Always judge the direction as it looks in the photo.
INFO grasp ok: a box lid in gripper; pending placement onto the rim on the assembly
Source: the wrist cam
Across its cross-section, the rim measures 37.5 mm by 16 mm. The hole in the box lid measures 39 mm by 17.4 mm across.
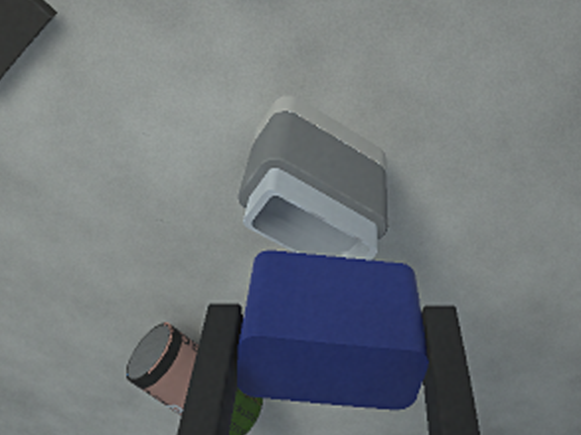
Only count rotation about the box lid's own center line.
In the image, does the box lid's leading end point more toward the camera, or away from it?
away

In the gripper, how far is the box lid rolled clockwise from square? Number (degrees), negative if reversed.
7
